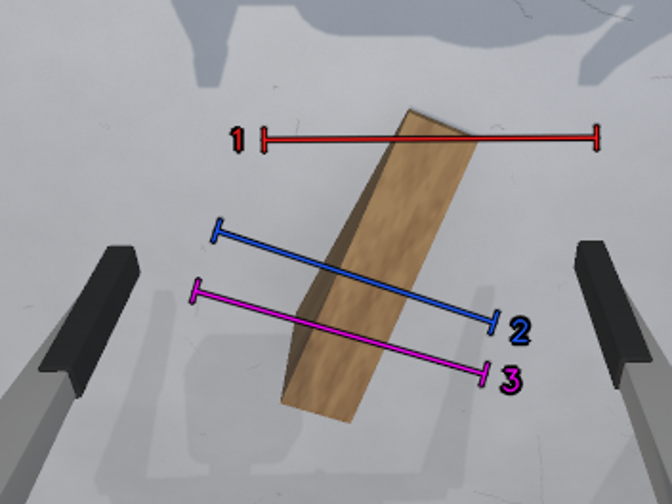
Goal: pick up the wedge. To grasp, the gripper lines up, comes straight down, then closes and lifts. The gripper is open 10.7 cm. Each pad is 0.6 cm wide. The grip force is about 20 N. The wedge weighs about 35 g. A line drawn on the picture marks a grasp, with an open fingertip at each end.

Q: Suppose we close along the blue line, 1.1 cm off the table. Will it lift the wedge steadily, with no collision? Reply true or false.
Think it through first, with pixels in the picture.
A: Open fingertips: (216, 230) and (494, 322)
Way in: clear.
The fingers overlap it by 1.9 cm from their tips.
Width at the pads: 2.5 cm
Once gripped, the pads press on it head-on.
Weight: about 35 g
Center of mass: (361, 286), 0.1 cm horizontally from the middle of where it's gripped
The pads can hold that.
Answer: true
